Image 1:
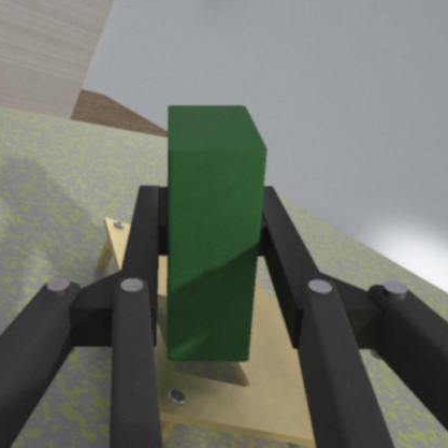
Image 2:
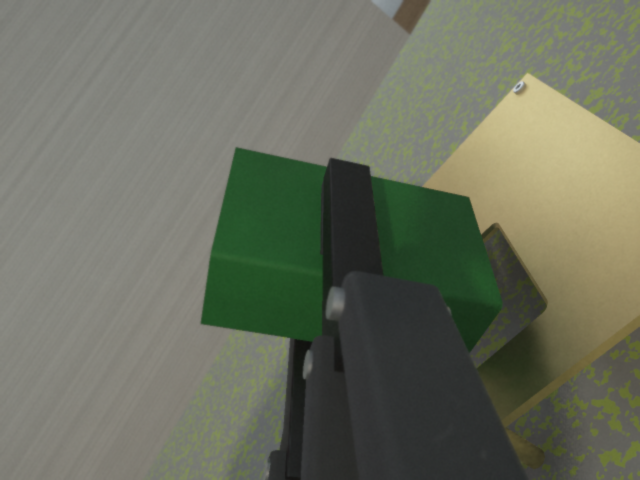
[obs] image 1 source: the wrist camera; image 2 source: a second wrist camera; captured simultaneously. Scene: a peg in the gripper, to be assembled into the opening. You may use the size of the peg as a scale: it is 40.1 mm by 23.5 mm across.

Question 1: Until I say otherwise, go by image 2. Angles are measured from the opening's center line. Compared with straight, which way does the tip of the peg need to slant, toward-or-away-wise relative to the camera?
Away from the camera
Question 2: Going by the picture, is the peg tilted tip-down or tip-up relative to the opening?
tip-up
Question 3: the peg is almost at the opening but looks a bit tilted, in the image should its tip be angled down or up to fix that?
its tip should be angled down.
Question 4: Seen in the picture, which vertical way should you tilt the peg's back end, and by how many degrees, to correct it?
Up, 23.6°
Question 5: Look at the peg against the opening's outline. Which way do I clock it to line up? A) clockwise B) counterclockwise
B
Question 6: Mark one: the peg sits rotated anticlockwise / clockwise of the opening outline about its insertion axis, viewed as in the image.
clockwise
